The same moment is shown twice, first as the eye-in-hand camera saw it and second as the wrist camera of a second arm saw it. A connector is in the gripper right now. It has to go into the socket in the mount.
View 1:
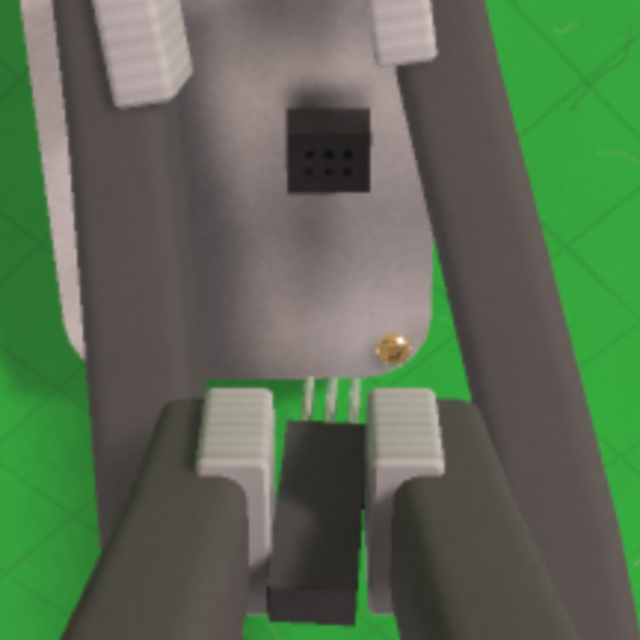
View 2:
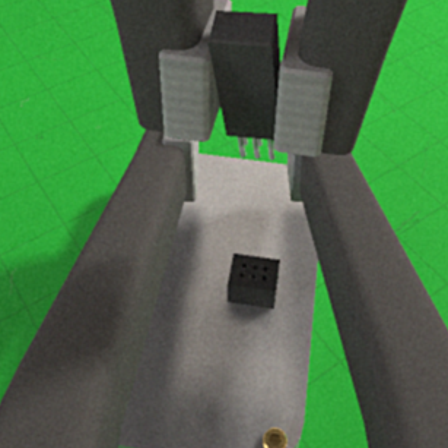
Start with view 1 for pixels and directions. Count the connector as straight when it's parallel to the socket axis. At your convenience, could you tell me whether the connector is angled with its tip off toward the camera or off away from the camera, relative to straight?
Toward
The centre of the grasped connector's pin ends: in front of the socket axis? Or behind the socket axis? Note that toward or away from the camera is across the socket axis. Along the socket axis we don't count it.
Behind
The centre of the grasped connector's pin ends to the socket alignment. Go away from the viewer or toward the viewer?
Toward
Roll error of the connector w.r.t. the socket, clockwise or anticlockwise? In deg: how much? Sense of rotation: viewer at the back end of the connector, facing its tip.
1 degree clockwise
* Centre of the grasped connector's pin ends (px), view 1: (332, 388)
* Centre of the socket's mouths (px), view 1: (328, 163)
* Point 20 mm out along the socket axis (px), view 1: (329, 237)
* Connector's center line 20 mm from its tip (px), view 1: (319, 526)
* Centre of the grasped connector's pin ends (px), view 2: (258, 150)
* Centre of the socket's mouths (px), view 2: (254, 271)
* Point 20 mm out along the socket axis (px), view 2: (256, 219)
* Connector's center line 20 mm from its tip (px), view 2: (249, 75)
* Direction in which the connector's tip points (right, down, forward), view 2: [0.09, 0.56, 0.83]
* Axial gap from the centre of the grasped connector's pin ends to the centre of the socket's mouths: 45.8 mm
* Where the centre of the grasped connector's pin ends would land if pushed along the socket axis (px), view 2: (251, 288)
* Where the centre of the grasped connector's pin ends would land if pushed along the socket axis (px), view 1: (329, 194)
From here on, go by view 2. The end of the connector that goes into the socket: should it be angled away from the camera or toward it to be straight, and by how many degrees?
Toward the camera, 10°
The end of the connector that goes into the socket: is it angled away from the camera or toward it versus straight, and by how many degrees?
Away from the camera, 10°
